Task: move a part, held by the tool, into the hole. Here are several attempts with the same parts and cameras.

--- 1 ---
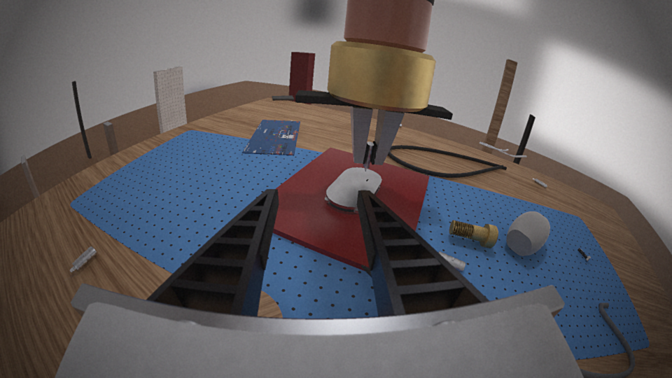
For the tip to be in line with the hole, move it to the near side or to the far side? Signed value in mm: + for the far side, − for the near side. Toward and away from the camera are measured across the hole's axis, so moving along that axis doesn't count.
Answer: -2.2
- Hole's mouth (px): [367, 180]
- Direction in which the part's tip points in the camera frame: [-0.11, 0.83, 0.54]
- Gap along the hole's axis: 7.9 mm

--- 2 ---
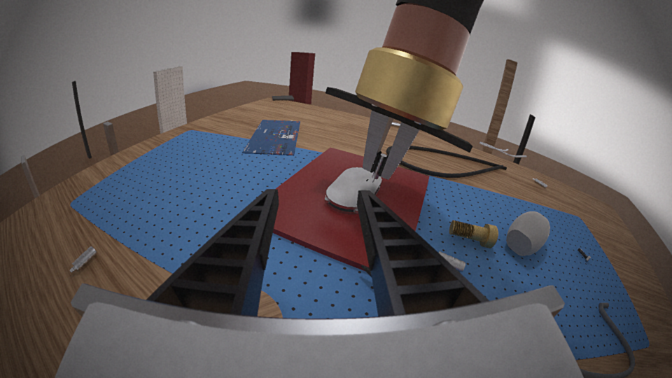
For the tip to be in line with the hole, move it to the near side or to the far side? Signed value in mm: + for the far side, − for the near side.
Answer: 4.2
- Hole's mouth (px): [367, 180]
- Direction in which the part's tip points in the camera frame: [-0.30, 0.86, 0.42]
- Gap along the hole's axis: 1.6 mm

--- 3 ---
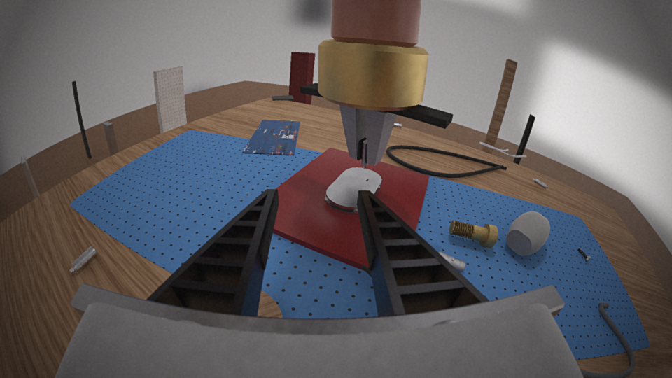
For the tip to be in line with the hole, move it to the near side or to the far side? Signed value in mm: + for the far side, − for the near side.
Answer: -1.0
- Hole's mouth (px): [367, 180]
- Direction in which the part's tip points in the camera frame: [-0.02, 0.81, 0.59]
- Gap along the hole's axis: 10.6 mm

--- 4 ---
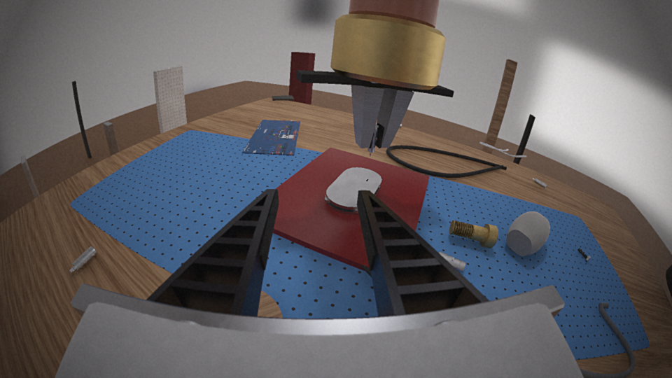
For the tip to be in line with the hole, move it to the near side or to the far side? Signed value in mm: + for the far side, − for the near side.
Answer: 5.5
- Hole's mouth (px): [367, 180]
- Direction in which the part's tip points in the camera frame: [-0.10, 0.84, 0.54]
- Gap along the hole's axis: 26.1 mm

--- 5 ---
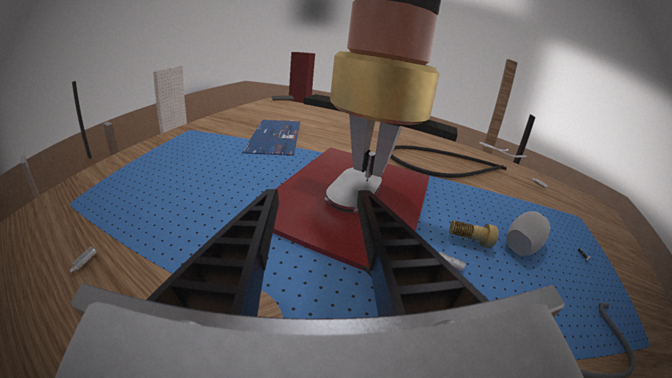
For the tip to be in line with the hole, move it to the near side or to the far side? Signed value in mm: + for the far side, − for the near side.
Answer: 0.0
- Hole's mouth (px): [367, 180]
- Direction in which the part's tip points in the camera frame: [-0.10, 0.84, 0.54]
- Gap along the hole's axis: 0.1 mm

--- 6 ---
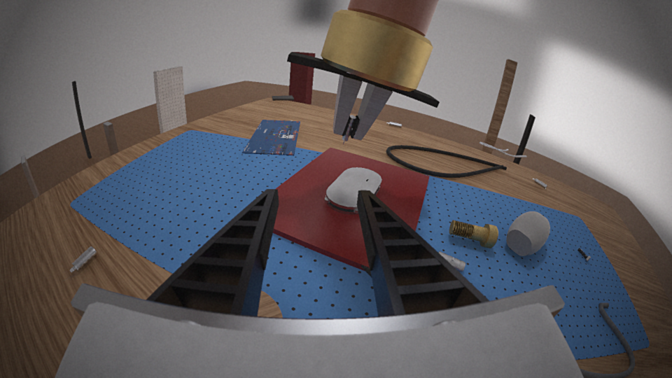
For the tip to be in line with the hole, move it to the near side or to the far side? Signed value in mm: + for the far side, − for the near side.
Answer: -8.3
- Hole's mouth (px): [367, 180]
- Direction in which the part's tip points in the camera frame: [-0.28, 0.79, 0.55]
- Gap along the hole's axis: 27.4 mm

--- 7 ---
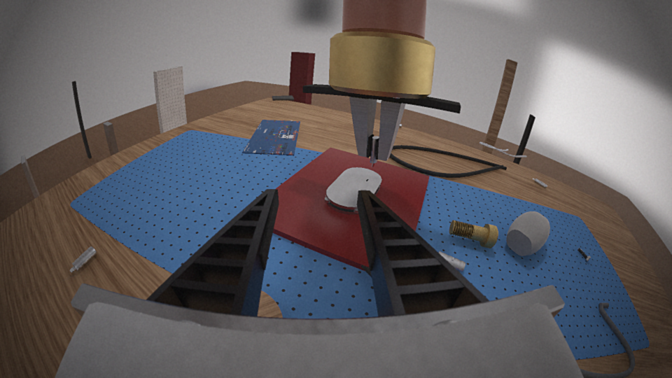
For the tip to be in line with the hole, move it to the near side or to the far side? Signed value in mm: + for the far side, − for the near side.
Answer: 1.7
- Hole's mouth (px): [367, 180]
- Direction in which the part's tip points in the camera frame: [-0.03, 0.88, 0.48]
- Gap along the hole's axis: 15.1 mm

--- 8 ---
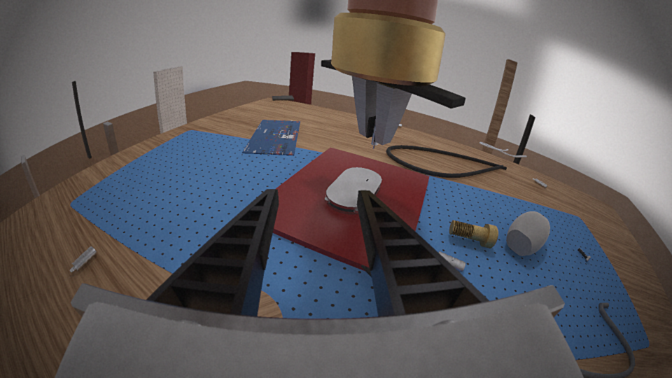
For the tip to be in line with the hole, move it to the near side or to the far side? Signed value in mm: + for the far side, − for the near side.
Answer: -1.8
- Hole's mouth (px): [367, 180]
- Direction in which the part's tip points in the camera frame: [-0.10, 0.84, 0.54]
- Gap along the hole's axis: 29.9 mm
